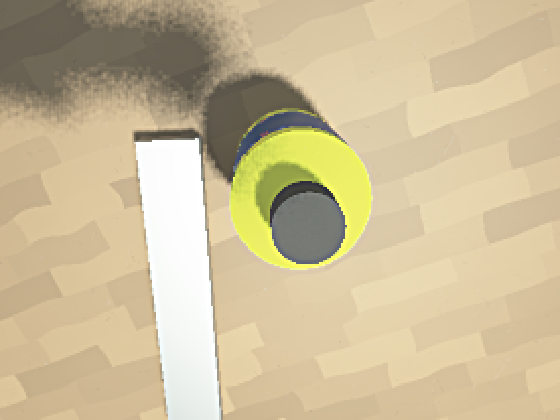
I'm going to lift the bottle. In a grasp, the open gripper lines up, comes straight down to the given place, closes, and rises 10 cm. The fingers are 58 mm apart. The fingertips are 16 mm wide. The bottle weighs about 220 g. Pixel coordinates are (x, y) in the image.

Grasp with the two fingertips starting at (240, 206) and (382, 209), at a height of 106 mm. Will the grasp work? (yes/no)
yes
